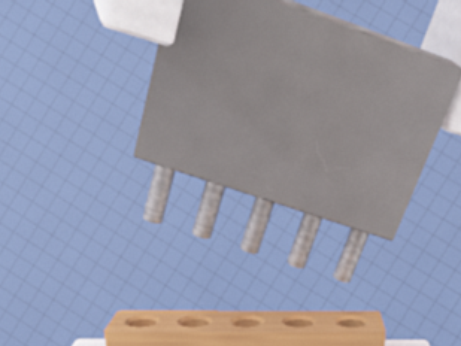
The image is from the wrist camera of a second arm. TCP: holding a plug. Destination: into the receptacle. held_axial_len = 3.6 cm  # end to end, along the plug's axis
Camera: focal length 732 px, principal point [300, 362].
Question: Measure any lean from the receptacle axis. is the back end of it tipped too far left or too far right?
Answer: right

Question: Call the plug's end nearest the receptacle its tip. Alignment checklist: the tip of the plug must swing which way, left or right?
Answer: right

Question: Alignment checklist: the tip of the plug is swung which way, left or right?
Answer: left

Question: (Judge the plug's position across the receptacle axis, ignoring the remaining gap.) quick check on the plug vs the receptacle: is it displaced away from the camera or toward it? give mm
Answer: away from the camera, 11 mm

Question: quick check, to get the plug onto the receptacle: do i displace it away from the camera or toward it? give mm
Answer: toward the camera, 11 mm

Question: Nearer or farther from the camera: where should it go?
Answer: nearer

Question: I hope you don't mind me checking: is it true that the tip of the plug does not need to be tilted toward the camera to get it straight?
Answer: No

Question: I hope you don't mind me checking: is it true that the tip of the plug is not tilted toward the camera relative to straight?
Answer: Yes

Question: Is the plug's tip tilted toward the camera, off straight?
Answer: No.

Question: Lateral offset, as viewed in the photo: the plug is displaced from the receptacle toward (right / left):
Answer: Right

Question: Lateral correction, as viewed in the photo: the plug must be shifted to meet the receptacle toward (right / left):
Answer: Left

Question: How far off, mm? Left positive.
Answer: -1 mm

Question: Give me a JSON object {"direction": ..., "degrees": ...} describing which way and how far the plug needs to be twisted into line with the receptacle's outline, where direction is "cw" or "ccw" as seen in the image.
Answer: {"direction": "cw", "degrees": 1.6}

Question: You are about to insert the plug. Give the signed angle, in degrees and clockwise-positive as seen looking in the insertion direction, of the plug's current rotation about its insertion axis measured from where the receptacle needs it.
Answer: -1.6°

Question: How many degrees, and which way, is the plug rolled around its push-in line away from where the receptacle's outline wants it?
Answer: 1.6° counterclockwise.

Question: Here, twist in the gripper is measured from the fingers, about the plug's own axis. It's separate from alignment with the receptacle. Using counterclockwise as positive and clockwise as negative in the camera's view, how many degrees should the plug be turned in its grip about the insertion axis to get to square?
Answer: +16.2°
